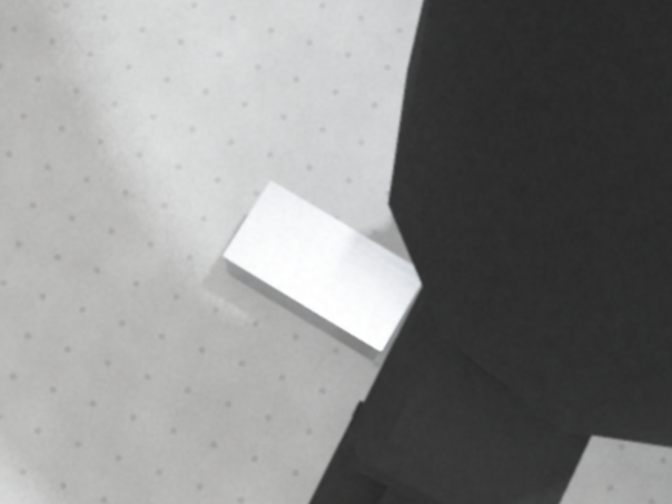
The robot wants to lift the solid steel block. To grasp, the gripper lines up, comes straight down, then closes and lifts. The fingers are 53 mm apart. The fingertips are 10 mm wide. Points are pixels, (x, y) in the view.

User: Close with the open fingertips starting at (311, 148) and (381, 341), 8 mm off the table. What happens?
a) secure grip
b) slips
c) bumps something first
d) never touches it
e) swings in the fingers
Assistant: c
